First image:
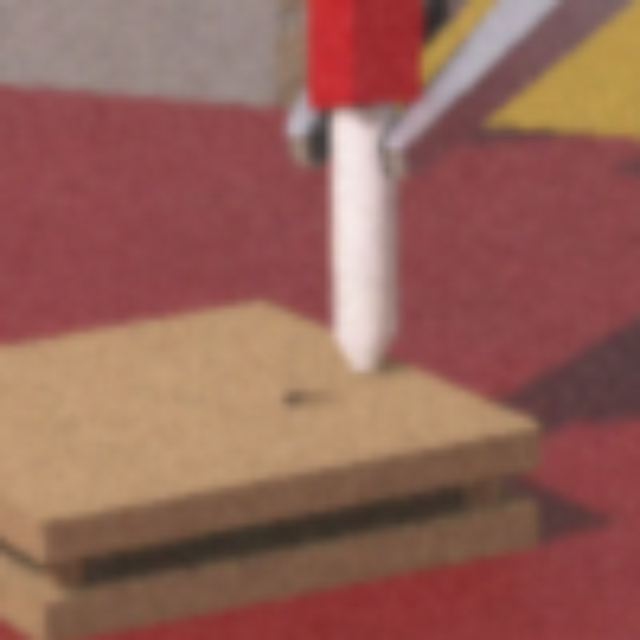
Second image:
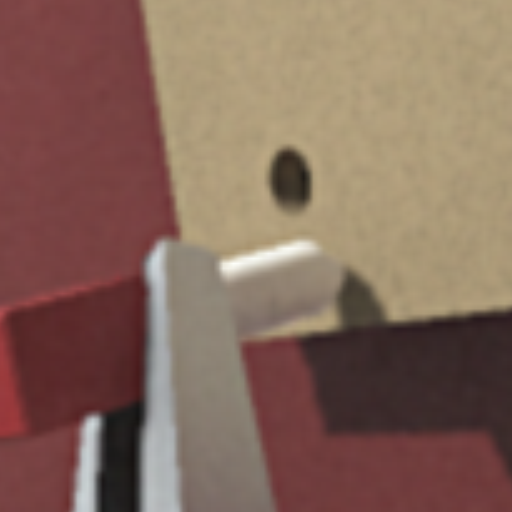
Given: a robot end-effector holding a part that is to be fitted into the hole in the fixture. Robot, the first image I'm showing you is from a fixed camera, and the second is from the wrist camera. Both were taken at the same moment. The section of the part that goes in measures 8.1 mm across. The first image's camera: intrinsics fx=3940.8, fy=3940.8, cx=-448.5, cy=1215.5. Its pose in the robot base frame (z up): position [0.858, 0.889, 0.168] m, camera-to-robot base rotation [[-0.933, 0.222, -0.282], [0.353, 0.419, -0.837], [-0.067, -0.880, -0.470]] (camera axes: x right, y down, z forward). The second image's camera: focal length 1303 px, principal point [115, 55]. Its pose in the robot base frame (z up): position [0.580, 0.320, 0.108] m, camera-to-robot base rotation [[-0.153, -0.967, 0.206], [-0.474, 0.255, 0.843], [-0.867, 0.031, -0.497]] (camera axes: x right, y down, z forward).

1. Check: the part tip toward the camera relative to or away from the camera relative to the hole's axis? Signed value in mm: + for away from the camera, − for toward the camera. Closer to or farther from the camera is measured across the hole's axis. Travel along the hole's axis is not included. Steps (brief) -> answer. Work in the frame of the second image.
The second image: tip at [334, 270], hole at [290, 181]
The first image: tip at [365, 369], hole at [314, 398]
Let g be the gap along the axis, d the offset away from the second image's camera, and s the offset downward in the second image
s ≈ 10.8 mm
In the second image it looks -3.9 mm out along the axis: 0.8 g + 0.6 d - 0.03 s = -3.9
In the first image it looks 3.6 mm out along the axis: 0.96 g - 0.26 d + 0.13 s = 3.6
Solving: g = 0.5 mm, d = -6.6 mm
Answer: -6.6

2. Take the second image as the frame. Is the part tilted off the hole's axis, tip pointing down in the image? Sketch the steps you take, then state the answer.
Tip at [334, 270]
30 mm back along its center line: [151, 327]
If it were straight, that would be at [105, 303]
The difference has a component of 26.1 px down in the image
At about 10.15 px/mm, that's 26.1 / 10.15 = 2.6 mm
Its rear end leans asin(2.6 / 30) = 5° that way, so its tip points up in the image
Answer: no

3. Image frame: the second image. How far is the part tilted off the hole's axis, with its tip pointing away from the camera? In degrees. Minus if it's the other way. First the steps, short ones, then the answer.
If it were straight, the part would be seen about 52° from end-on
It's seen about 39° from end-on
Its rear end leans 52 - 39 = 13° toward the camera, so its tip points away from the camera
Answer: +13
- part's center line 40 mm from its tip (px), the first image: [365, 58]
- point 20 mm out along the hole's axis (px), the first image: [317, 246]
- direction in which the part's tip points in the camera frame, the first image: [0.05, 0.97, 0.23]
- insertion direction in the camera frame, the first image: [0.07, 0.88, 0.47]
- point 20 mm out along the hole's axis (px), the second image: [147, 196]
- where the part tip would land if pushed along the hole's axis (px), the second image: [337, 270]
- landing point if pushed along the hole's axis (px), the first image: [365, 373]

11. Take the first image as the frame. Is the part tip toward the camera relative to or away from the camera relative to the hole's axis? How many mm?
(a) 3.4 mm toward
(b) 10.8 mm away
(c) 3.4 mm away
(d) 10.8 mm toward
b

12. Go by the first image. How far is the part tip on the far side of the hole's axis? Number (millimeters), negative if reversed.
+10.8
